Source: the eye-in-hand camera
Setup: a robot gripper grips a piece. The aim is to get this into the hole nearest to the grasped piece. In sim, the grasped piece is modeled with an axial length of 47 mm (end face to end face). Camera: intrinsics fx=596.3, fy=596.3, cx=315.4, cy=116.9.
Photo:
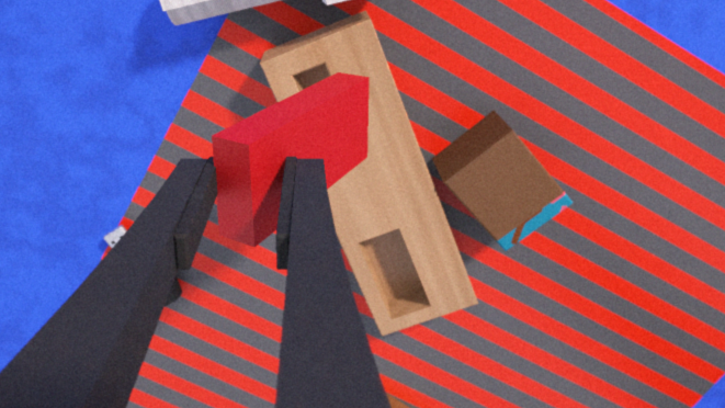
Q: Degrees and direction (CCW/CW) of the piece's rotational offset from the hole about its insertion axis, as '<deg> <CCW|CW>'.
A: 22 CW

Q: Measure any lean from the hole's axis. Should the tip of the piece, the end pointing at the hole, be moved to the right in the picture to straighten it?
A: No

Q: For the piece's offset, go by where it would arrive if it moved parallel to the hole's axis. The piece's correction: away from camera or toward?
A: Away from the camera.

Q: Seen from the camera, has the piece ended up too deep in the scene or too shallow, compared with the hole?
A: Too shallow

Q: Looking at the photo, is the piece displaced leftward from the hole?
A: No
